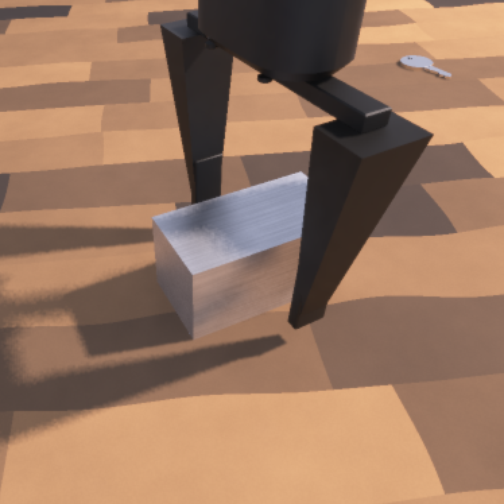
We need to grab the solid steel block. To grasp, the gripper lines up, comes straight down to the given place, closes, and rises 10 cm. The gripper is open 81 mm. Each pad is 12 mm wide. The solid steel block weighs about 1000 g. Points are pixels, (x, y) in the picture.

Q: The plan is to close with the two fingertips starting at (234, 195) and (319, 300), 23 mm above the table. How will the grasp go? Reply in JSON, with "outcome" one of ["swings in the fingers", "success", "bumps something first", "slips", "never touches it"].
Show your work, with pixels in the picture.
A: Way in: clear.
The fingers overlap it by 17 mm from their tips.
Width at the pads: 41 mm
Once gripped, the pads press on it head-on.
Weight: about 1000 g
Center of mass: (249, 252), 11 mm horizontally from the middle of where it's gripped
The pads can hold that.
Answer: {"outcome": "success"}
